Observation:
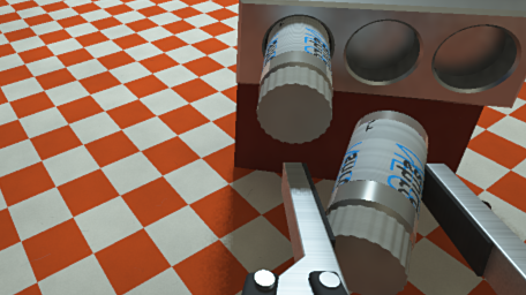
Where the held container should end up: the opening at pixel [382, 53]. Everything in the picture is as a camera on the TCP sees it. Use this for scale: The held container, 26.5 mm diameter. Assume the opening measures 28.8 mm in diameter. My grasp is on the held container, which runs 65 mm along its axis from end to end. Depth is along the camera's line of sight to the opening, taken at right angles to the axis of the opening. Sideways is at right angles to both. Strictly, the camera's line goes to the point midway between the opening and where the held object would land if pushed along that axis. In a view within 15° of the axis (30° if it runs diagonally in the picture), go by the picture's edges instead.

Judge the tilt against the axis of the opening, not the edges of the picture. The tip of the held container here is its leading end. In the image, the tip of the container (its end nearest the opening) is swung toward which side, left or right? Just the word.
right
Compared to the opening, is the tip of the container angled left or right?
Right.
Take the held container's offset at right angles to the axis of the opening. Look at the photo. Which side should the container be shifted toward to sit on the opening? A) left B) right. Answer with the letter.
B
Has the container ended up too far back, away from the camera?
Yes
